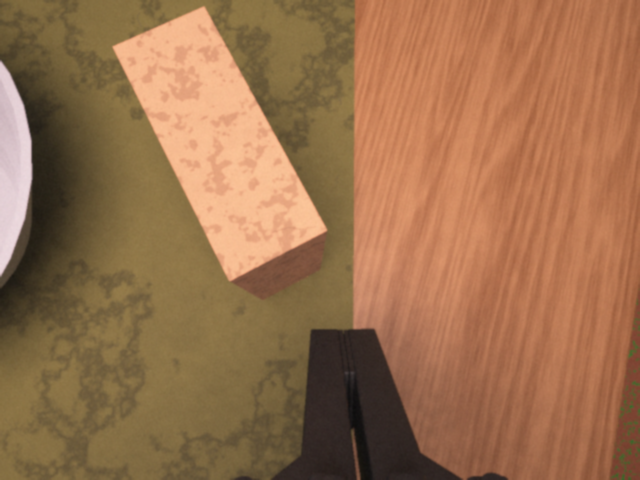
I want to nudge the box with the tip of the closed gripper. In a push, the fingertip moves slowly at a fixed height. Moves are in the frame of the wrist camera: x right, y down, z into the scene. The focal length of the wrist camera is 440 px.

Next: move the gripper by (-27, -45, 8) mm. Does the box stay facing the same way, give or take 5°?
Yes.

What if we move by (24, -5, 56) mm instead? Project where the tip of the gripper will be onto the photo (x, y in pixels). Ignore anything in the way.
(392, 309)

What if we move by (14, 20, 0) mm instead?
(388, 419)

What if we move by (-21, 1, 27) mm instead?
(281, 339)

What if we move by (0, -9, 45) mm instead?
(336, 303)

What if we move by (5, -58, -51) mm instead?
(382, 121)

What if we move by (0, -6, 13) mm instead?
(340, 325)

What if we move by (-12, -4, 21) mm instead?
(304, 328)
